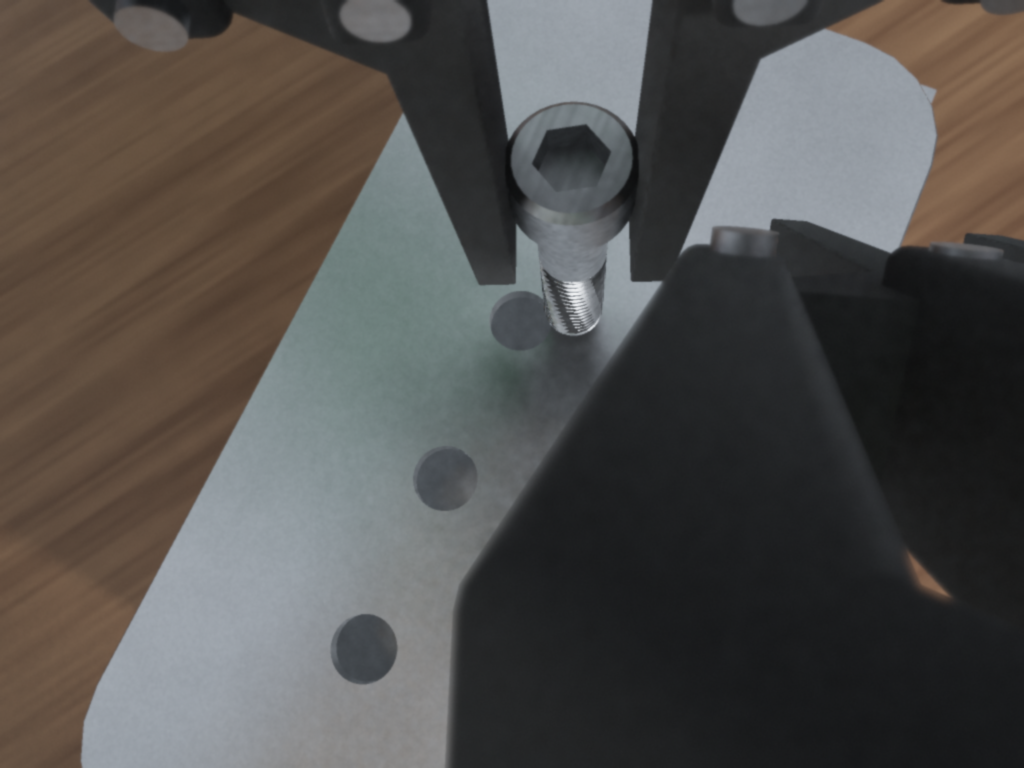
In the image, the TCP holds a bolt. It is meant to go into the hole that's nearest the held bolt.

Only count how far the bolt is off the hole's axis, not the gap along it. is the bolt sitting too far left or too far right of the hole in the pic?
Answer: too far right
